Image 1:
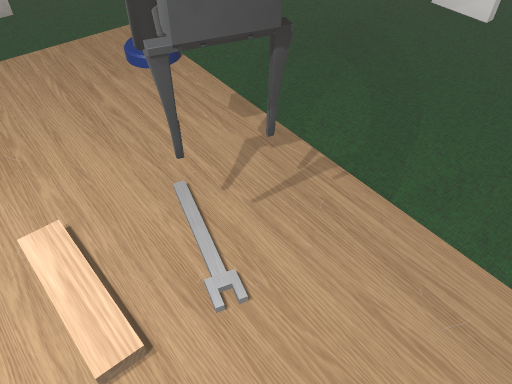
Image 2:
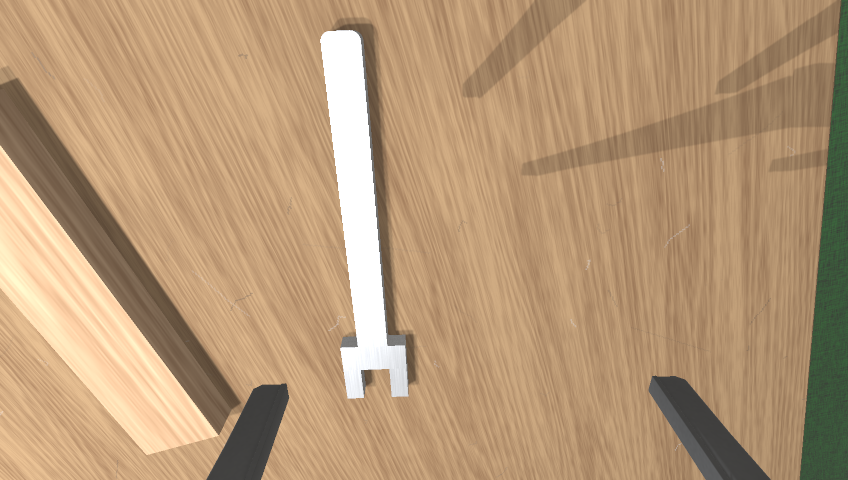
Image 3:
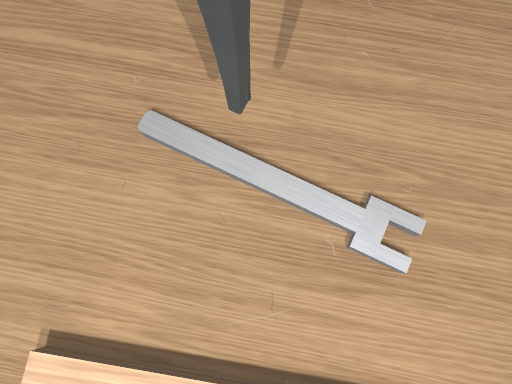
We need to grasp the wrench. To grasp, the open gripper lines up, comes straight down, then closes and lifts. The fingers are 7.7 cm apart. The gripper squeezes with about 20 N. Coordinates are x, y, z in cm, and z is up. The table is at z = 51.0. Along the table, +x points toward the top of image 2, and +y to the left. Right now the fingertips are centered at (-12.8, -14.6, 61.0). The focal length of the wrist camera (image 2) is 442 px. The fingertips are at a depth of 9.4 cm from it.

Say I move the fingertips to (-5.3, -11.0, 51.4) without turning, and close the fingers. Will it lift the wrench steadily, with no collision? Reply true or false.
false

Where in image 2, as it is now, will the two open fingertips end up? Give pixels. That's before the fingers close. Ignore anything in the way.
(227, 11) and (456, 8)

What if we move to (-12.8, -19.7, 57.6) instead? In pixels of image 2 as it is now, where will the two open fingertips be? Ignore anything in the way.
(499, 298) and (768, 293)

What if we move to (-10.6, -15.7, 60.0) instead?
(340, 276) and (699, 269)

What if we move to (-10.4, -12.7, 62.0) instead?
(144, 326) and (596, 317)

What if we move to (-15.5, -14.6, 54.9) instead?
(342, 323) and (552, 319)

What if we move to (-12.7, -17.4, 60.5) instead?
(420, 370) and (763, 363)

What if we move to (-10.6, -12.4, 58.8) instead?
(209, 252) and (532, 247)

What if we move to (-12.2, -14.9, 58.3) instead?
(323, 297) and (614, 291)

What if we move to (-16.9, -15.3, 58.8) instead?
(349, 438) and (605, 432)
